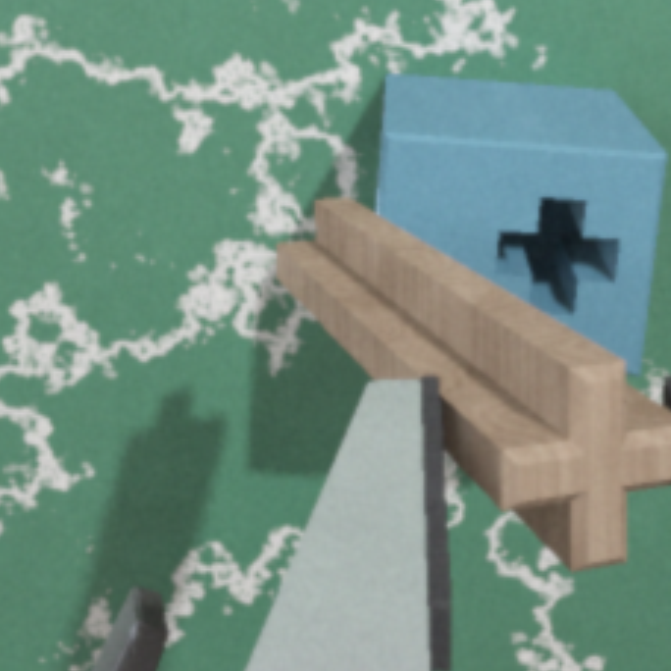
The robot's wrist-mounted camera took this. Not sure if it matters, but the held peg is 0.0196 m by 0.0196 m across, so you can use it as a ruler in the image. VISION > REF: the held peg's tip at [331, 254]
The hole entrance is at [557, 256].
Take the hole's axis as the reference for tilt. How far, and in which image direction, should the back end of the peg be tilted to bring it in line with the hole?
18° to the left

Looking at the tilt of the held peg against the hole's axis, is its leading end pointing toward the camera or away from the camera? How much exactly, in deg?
Away, 5°

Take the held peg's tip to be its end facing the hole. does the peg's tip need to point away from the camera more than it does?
no

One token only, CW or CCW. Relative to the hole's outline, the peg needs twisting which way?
CW

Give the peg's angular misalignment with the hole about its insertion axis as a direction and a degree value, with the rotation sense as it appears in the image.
anticlockwise 5 deg

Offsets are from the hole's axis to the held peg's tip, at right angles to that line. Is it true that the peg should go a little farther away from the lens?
Yes

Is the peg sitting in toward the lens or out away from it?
in

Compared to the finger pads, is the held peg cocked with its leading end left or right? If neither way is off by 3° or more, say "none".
Left

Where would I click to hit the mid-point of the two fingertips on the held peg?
[549, 403]

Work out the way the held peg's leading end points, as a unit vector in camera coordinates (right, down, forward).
[-0.30, -0.07, 0.95]

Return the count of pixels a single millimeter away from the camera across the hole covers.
5.2

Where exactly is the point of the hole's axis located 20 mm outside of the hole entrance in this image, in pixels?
[572, 295]

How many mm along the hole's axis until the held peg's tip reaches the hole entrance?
16.3 mm

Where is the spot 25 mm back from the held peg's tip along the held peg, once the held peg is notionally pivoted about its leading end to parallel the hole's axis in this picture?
[323, 308]

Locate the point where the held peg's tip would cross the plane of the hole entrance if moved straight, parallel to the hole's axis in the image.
[335, 225]

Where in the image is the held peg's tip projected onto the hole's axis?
[569, 288]
